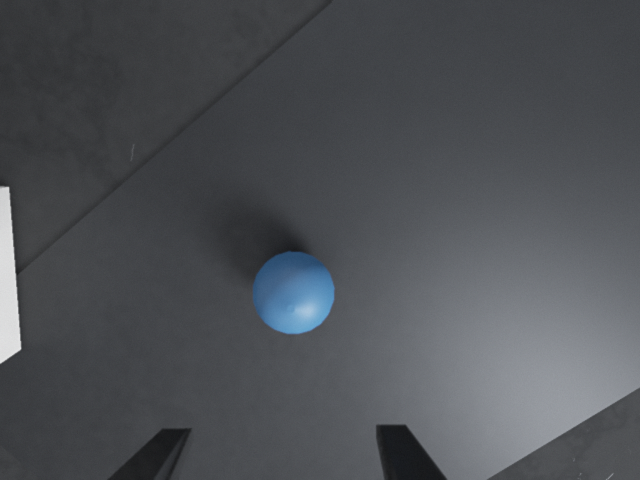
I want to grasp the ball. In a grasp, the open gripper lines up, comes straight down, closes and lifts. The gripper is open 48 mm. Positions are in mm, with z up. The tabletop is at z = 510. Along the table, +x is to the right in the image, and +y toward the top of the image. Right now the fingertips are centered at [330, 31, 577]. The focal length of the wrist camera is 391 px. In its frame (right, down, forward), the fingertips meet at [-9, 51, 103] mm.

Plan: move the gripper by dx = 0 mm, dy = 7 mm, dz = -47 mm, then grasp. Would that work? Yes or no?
No

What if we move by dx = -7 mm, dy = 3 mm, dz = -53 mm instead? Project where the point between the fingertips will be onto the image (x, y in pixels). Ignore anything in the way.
[278, 327]

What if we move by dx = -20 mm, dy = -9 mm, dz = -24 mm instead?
[230, 402]

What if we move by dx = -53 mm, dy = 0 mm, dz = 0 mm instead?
[81, 433]
